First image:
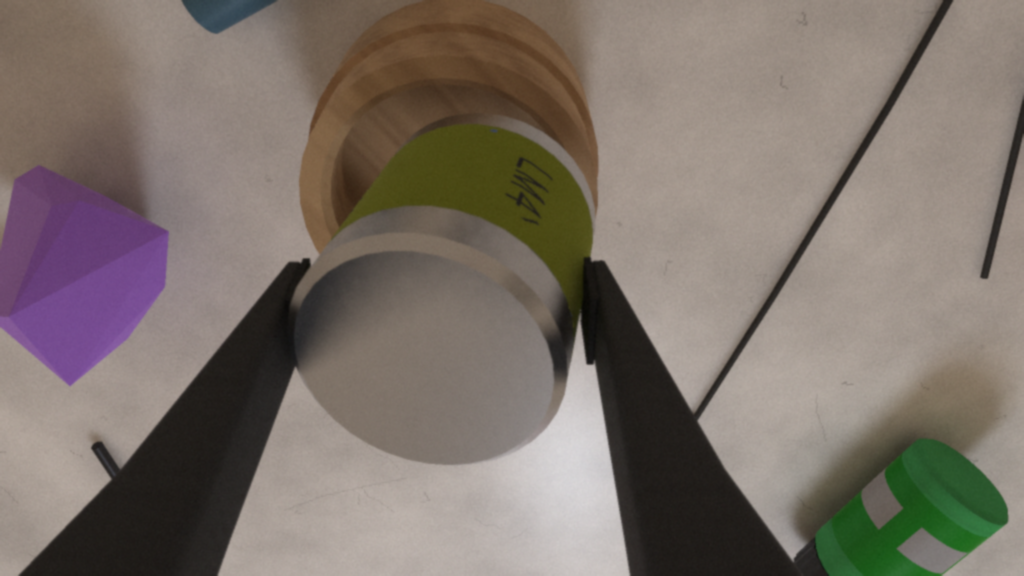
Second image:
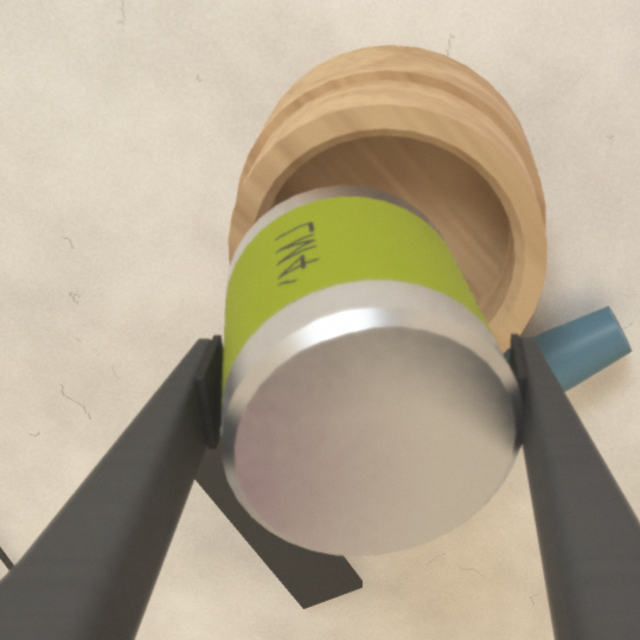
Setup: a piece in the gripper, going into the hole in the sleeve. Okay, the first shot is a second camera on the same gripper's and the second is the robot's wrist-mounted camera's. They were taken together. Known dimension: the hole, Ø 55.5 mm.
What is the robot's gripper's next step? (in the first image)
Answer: Swing the piece's tail end 10° right, pivoting on its leading end. Move the piece 8.9 mm left and 3.0 mm away from the camera. Then slide it straight in.
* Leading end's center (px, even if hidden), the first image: (488, 213)
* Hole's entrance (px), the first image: (449, 204)
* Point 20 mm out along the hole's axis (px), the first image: (444, 246)
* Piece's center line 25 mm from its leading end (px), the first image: (463, 271)
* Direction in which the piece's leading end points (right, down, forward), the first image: [0.17, -0.53, 0.83]
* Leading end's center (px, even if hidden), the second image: (343, 292)
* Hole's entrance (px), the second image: (388, 264)
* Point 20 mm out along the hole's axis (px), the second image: (384, 307)
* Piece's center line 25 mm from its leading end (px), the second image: (356, 351)
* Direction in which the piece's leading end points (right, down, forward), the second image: [-0.19, -0.52, 0.84]
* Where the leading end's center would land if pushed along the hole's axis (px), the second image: (346, 273)
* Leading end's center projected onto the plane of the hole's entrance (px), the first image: (488, 195)
